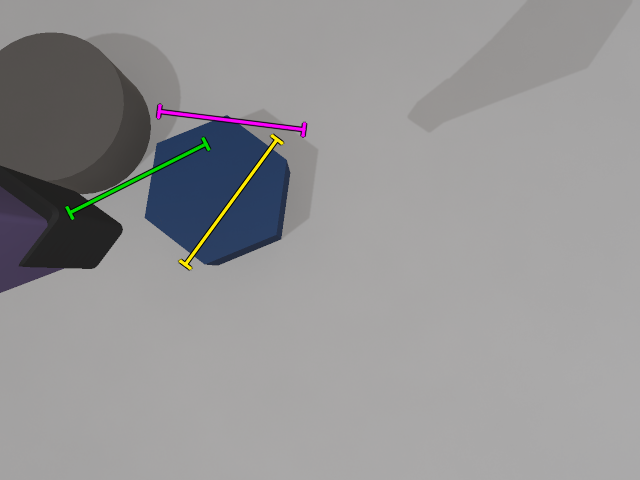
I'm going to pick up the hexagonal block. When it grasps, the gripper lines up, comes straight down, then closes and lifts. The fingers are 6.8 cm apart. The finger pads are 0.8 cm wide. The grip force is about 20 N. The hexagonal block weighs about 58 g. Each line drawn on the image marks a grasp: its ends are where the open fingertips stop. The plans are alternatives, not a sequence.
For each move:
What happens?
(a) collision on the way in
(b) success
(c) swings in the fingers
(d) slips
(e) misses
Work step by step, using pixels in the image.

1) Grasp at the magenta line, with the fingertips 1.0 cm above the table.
Open fingertips: (159, 111) and (303, 129)
Way in: a finger hits the solid steel cylinder at (124, 104).
Answer: a

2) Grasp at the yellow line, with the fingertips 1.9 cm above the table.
Open fingertips: (185, 264) and (277, 139)
Way in: clear.
The fingers overlap it by 0.5 cm from their tips.
Width at the pads: 5.6 cm
Once gripped, the pads press on it head-on.
Weight: about 58 g
Center of mass: (222, 193), 0.7 cm horizontally from the middle of where it's gripped
The pads can hold that.
Answer: b
